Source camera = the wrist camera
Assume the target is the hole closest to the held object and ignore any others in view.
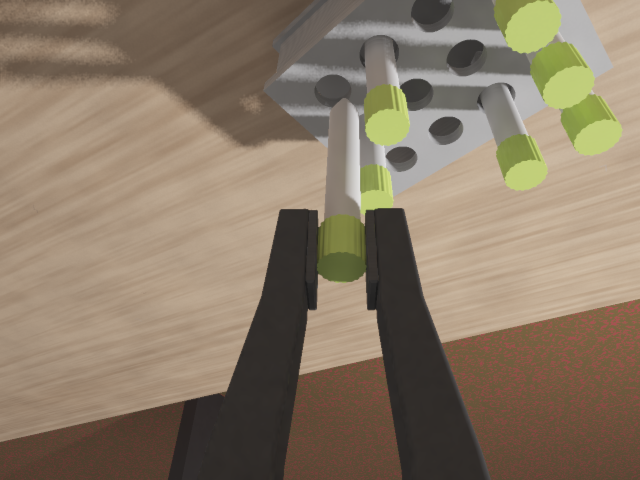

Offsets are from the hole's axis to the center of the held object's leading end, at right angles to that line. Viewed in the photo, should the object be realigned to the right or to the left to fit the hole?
Left
